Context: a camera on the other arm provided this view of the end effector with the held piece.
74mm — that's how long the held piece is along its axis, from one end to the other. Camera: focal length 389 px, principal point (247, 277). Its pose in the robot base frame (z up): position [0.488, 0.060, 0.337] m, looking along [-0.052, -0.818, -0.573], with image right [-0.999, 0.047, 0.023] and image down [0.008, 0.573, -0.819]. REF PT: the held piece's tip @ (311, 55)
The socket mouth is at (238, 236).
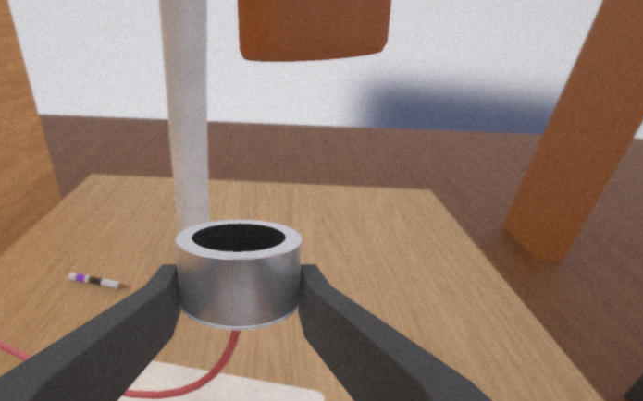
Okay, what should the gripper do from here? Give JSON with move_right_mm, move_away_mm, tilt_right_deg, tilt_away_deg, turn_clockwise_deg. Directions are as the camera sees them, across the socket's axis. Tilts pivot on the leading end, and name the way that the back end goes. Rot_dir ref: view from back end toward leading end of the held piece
{"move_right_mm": -18.3, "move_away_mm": 29.1, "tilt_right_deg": 2, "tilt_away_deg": 1, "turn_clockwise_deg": 0}
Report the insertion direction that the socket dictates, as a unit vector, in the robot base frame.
[-0.01, 0.20, -0.98]
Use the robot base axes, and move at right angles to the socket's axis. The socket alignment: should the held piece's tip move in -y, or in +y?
-y
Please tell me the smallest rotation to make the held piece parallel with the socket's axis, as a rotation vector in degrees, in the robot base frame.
[1, -2, 0]
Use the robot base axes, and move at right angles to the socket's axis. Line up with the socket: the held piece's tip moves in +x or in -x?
+x
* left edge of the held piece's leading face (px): (243, 58)
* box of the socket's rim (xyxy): [191, 223, 285, 251]
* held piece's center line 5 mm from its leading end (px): (311, 28)
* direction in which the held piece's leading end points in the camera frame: [0.04, 0.91, 0.42]
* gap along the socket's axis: 50.7 mm
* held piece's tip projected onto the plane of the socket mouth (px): (299, 269)
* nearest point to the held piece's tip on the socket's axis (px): (237, 68)
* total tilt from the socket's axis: 2 degrees
